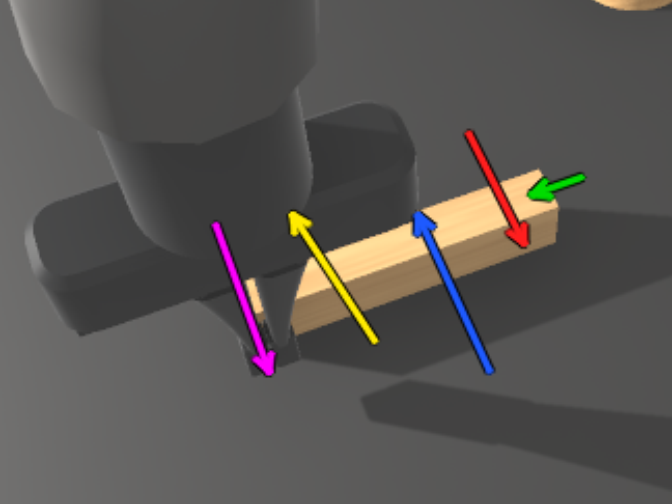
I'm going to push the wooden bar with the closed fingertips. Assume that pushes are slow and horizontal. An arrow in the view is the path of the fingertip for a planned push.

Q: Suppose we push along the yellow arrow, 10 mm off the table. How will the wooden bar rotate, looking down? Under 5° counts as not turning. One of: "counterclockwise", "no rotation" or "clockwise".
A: clockwise
